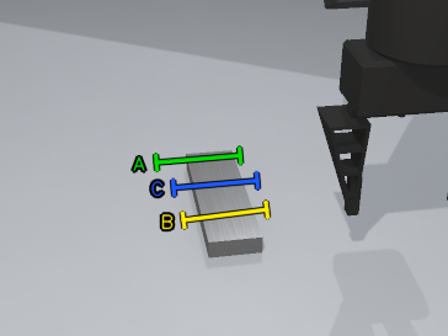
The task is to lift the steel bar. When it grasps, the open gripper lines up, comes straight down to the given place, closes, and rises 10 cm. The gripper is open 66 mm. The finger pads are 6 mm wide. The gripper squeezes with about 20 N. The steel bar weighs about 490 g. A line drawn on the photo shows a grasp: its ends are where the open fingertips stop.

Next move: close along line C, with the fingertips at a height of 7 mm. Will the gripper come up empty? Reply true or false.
false
